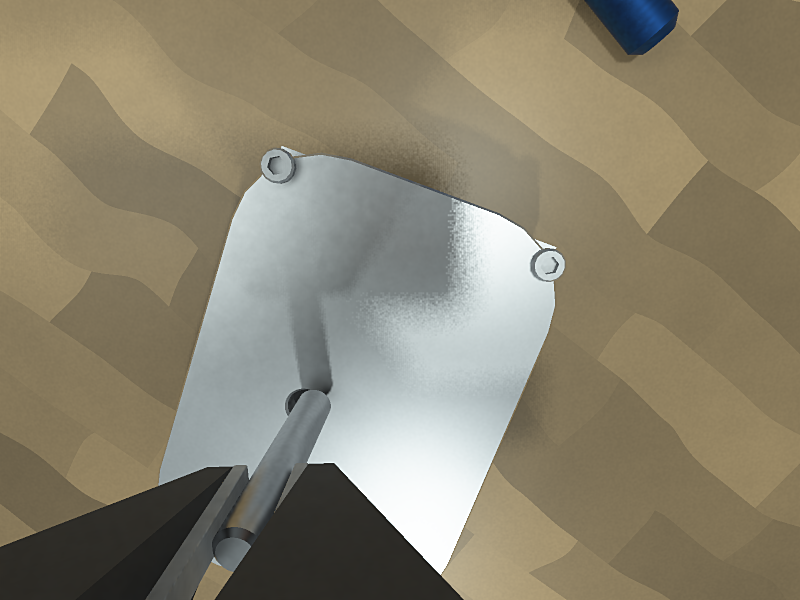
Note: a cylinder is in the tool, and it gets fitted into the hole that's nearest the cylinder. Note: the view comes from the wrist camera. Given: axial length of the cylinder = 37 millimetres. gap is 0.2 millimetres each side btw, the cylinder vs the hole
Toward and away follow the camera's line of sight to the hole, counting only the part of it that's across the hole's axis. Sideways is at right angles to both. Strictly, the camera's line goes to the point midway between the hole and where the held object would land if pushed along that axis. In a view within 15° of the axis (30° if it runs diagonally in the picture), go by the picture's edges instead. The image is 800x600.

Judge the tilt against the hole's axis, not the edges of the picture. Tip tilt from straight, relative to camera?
4° toward the camera.

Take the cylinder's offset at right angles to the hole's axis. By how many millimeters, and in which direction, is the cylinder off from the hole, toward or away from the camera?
2.9 mm toward the camera

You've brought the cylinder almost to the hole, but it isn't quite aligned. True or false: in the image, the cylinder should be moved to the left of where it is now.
True
